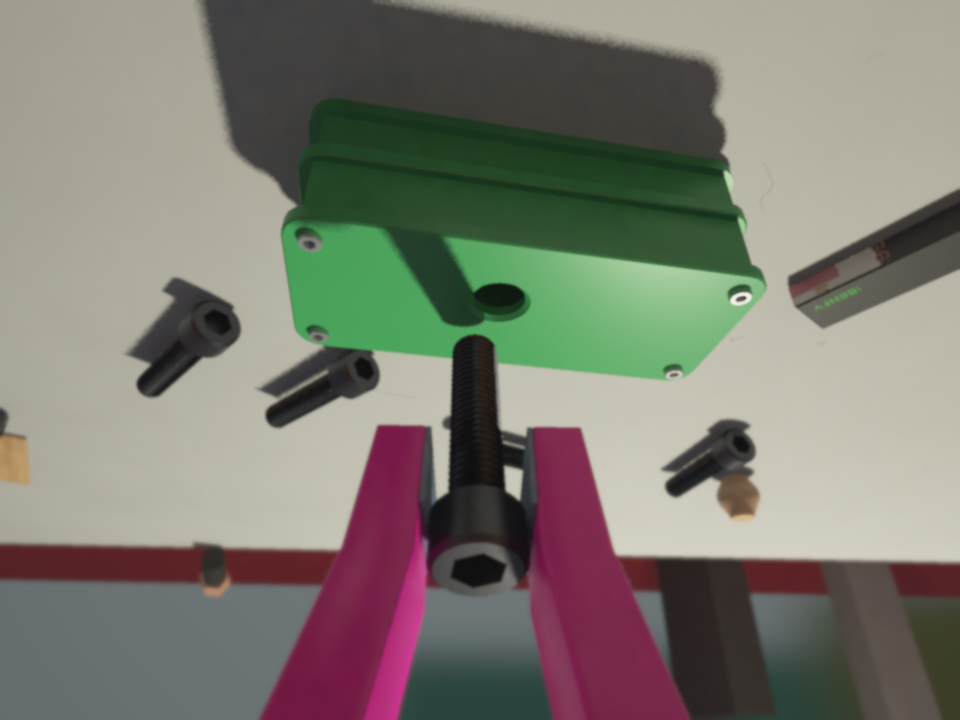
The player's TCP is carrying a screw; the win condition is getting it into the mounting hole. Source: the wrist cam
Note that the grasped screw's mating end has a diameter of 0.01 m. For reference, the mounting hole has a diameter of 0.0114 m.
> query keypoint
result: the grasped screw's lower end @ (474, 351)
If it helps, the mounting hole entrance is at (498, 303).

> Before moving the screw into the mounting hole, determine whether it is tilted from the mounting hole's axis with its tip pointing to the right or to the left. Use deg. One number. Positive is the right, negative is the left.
-2
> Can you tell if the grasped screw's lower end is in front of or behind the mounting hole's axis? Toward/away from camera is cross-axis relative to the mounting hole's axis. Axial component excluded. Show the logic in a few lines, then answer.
Tip at (474, 351), mounting hole at (498, 303)
Gap along the axis ≈ 5.9 mm
Pushed straight in, it lands at (475, 329)
Its miss has a component of 26.3 px away from the viewer
Scale that way ≈ 2.73 px/mm
Offset = 26.3 / 2.73 = 9.6 mm
Final answer: behind
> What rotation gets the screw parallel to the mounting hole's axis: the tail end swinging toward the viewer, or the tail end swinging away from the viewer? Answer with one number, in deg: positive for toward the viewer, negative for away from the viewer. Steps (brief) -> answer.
If it were straight, the screw would be seen about 57° from end-on
It's seen about 36° from end-on
Its tail end leans 57 - 36 = 21° toward the viewer, so its tip points away from the viewer
Final answer: -21
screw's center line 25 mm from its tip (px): (475, 430)
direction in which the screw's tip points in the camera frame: [-0.02, -0.60, 0.80]
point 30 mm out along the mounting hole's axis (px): (499, 432)
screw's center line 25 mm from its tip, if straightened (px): (472, 457)
